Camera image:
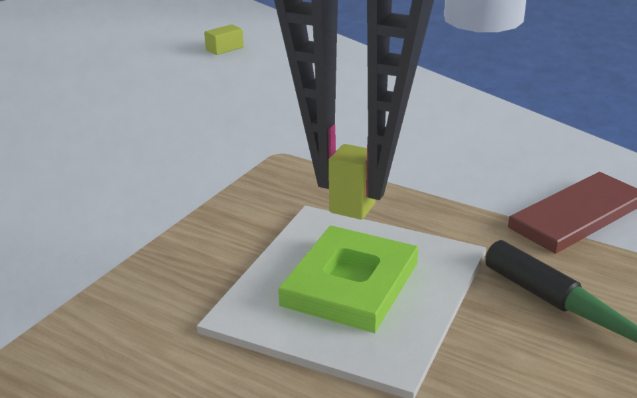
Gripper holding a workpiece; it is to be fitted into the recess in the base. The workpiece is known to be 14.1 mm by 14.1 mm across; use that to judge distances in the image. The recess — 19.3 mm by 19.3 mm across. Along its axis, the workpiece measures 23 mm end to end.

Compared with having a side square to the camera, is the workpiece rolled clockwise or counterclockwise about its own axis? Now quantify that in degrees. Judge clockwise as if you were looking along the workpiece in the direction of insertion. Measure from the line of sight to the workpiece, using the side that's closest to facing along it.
clockwise, 22°
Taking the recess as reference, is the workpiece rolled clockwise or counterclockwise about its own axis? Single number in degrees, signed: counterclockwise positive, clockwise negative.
0
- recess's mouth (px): (351, 264)
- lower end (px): (352, 208)
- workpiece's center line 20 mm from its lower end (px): (352, 161)
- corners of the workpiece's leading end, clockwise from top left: (343, 196), (374, 203), (361, 219), (330, 212)
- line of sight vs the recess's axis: 54°
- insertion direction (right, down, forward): [0.02, 0.86, 0.52]
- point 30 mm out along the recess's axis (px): (352, 200)
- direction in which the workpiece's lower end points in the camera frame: [0.02, 0.86, 0.52]
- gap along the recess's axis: 26 mm
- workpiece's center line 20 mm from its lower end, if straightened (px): (352, 161)
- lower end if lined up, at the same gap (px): (352, 208)
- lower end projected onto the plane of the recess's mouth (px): (351, 264)
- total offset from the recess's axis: 0 mm
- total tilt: 0°
